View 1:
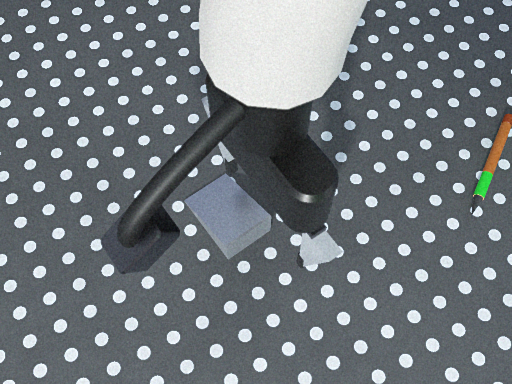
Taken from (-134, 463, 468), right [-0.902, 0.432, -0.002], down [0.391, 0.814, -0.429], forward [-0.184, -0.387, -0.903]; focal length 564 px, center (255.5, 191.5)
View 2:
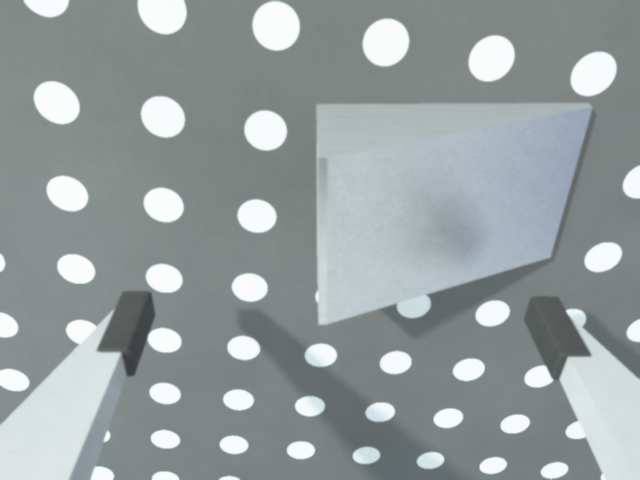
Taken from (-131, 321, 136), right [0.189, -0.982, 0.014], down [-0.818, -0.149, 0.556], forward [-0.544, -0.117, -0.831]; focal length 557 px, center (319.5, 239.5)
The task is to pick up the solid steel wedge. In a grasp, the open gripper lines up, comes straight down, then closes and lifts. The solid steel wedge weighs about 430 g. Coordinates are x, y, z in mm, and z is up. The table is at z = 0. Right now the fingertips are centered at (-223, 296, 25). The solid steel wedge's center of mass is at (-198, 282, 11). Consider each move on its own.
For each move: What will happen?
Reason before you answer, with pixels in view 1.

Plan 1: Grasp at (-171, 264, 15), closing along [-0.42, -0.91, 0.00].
Open fingertips: (198, 163) and (194, 265)
Their height above the table: 15 mm
Way in: clear.
Between the pads: nothing. They close 2 mm short of it.
Answer: The fingers miss it, and close on air.

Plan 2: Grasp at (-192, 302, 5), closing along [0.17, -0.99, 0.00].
Open fingertips: (206, 202) and (269, 288)
Their height above the table: 5 mm
Way in: a finger hits the solid steel wedge at (208, 198).
Answer: A finger hits the solid steel wedge on the way in.
